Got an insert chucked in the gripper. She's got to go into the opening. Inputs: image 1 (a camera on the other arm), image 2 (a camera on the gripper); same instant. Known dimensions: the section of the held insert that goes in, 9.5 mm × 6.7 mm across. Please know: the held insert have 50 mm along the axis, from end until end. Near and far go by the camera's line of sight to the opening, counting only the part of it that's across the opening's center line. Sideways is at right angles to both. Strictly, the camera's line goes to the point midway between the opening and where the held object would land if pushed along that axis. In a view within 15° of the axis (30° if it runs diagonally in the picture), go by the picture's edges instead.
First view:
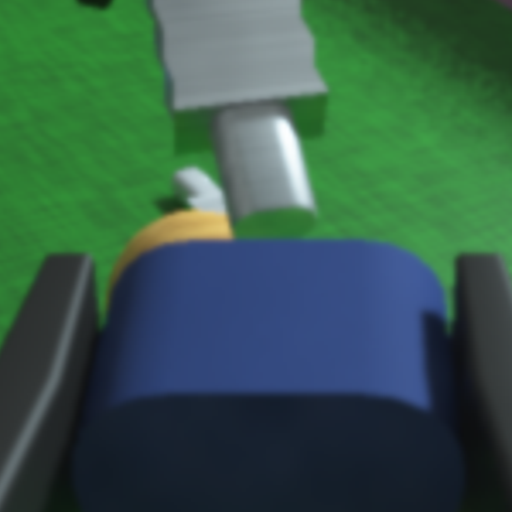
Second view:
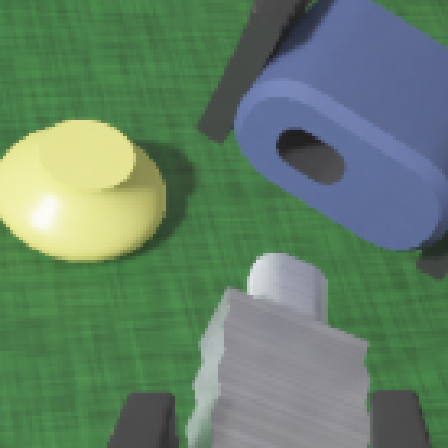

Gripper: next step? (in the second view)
Swing the insert's rear end 13° to the left and 22° away from the viewer, pivoting on its tip. Twist it 2° clockwise, as seen from its rear end. Shift the insert 6 mm to the left and 3 mm toward the viewer. Then guide it straight in.
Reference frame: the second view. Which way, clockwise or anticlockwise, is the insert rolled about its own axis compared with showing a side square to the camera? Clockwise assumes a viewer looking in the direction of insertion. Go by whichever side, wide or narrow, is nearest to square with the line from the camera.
Clockwise
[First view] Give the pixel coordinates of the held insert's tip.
(274, 226)
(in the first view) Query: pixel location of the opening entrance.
(325, 308)
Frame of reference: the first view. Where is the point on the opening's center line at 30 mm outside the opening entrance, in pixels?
(328, 148)
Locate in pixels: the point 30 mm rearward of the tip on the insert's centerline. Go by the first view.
(227, 23)
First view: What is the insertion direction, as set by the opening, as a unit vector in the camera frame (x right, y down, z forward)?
[0.00, 0.50, -0.86]
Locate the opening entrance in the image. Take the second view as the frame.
(310, 156)
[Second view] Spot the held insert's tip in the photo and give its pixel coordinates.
(287, 279)
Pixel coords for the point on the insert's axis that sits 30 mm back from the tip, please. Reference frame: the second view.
(279, 425)
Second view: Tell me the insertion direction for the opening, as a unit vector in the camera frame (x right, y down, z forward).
[0.36, -0.64, 0.68]
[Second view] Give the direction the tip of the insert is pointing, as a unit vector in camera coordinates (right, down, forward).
[0.00, -0.49, 0.87]
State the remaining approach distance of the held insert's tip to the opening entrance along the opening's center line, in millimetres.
18 mm
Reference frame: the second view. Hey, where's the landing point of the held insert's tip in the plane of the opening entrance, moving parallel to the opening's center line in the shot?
(340, 191)
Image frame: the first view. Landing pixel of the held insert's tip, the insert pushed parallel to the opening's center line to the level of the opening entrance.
(266, 329)
